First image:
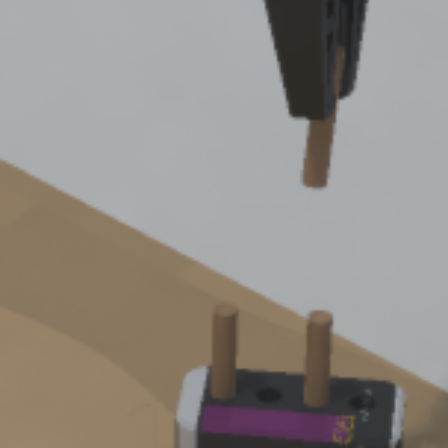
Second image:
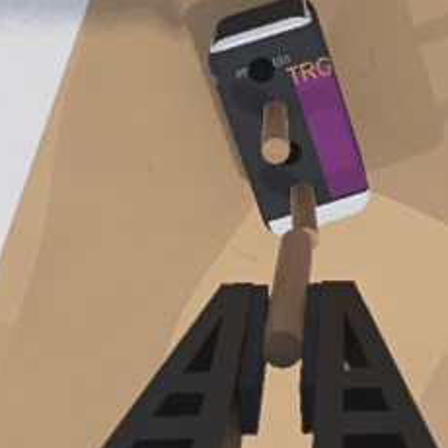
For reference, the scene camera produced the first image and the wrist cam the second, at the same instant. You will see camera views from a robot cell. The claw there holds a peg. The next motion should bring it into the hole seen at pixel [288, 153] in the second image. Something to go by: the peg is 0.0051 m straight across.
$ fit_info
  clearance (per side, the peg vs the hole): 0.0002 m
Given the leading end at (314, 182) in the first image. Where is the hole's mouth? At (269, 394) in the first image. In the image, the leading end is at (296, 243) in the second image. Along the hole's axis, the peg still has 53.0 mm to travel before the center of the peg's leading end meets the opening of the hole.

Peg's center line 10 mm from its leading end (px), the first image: (320, 137)
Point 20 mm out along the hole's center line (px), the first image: (272, 313)
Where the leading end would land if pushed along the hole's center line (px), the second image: (289, 119)
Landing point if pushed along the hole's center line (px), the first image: (303, 404)
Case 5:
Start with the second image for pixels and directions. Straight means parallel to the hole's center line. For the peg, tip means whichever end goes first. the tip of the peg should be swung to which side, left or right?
left
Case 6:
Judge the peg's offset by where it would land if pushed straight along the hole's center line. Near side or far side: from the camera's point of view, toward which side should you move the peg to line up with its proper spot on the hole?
Far side
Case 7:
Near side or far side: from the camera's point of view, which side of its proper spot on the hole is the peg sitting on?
Near side
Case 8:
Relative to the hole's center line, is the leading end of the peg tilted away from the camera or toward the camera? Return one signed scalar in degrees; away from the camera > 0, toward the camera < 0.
2.8
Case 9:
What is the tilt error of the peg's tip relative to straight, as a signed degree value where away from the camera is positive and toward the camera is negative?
+2.8°
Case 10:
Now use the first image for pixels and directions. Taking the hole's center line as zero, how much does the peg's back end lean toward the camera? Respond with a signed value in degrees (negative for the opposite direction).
-3.9
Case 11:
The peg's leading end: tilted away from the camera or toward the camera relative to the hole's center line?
Toward
